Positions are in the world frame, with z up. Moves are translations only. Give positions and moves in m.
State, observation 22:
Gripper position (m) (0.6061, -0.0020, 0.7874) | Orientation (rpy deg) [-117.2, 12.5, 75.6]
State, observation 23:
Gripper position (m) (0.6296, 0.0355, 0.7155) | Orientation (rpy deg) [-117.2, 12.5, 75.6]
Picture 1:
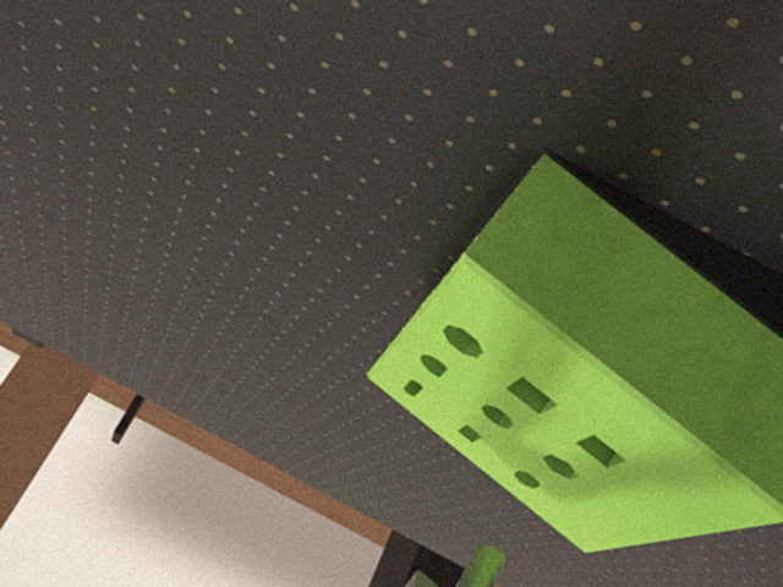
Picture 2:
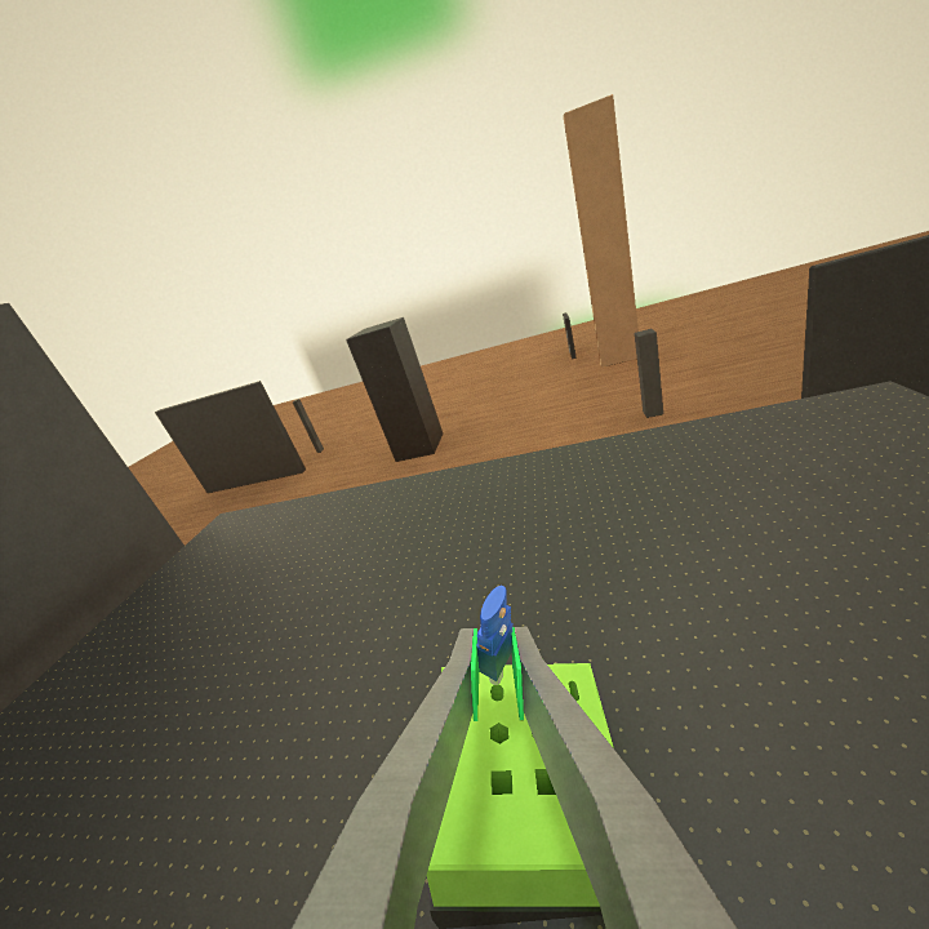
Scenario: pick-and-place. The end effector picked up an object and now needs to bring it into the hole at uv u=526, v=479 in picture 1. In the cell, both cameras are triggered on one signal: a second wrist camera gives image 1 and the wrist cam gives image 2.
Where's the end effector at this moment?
(0.6296, 0.0355, 0.7155)

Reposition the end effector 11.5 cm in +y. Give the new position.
(0.6296, 0.1505, 0.7155)
